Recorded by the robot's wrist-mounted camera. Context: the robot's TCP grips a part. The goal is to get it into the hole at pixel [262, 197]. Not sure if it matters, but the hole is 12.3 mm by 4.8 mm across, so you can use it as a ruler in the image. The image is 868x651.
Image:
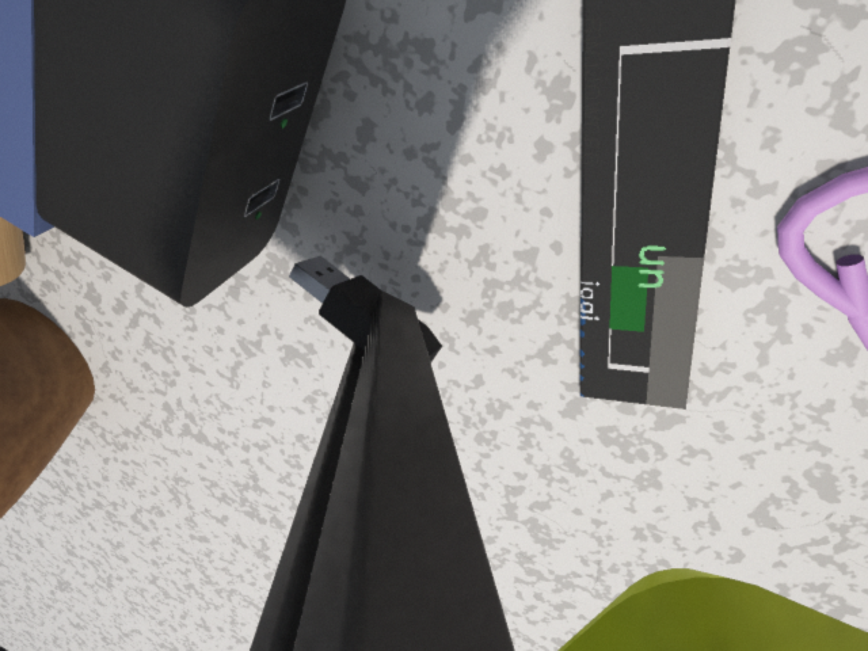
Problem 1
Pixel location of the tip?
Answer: [304, 265]

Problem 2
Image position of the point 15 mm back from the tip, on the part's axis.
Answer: [348, 300]

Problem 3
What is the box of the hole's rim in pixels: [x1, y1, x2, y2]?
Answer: [245, 179, 278, 215]

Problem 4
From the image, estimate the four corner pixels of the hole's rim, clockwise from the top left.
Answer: [249, 198], [278, 179], [274, 196], [245, 215]

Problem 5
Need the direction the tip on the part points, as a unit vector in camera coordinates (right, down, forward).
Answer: [-0.78, -0.61, 0.16]

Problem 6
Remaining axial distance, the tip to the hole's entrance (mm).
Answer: 12.6 mm

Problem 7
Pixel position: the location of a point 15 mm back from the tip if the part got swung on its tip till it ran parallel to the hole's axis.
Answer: [353, 295]

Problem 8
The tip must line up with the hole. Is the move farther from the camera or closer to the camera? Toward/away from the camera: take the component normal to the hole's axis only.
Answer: closer

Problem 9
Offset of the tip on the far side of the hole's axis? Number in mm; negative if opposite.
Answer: 16.6

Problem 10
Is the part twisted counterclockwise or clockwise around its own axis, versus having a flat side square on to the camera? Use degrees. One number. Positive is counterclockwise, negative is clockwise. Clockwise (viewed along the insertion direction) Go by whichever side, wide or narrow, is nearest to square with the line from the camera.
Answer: 29

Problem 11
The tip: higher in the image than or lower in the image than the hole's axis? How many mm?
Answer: 8.9 mm lower

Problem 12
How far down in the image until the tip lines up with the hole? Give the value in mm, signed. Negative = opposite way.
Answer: -8.9

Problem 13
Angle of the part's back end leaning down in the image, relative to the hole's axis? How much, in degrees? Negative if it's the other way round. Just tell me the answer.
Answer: 6

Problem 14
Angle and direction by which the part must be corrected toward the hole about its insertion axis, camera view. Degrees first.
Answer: 13° counterclockwise

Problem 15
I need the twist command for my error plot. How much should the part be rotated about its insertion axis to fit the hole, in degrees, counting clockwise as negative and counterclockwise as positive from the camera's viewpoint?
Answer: 13°

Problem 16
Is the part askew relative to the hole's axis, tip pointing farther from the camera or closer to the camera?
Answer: farther

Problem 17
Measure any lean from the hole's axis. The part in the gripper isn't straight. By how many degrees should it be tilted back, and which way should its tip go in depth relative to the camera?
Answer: 8°, tip toward the camera
